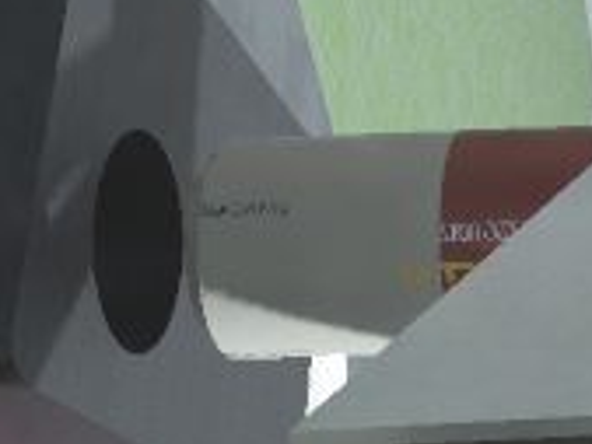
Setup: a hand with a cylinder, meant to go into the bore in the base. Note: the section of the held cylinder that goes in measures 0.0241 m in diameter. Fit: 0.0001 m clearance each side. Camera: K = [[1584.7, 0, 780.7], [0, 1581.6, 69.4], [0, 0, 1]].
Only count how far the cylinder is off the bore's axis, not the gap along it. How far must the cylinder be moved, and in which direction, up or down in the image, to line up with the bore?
1 mm up
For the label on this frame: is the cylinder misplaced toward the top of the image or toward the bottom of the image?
Bottom
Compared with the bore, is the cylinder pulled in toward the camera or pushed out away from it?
Pushed out
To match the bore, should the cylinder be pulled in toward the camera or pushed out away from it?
Pulled in
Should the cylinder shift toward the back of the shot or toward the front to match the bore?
Toward the front
